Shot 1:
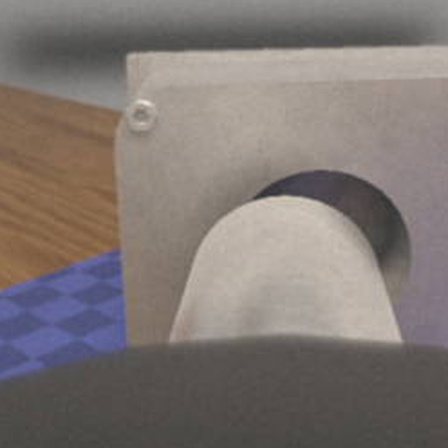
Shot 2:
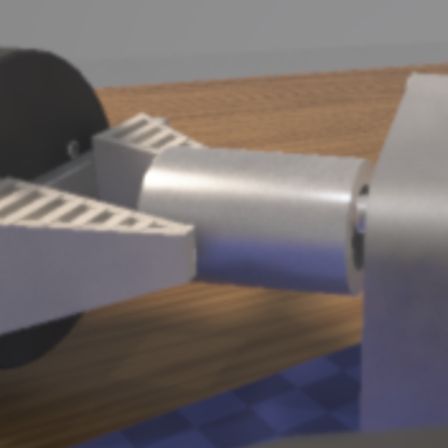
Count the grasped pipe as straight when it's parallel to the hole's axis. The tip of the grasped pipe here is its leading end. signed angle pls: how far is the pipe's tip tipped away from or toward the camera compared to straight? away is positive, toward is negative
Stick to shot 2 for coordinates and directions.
-6°
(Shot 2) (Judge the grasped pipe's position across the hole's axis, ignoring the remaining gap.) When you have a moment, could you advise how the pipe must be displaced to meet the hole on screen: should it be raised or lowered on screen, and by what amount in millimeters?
Lowered, 3 mm
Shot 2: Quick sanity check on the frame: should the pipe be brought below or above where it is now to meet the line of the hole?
Below
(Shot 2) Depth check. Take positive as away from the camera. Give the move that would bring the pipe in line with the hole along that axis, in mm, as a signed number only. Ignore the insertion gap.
-7
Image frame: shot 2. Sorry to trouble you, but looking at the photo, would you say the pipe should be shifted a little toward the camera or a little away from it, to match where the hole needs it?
toward
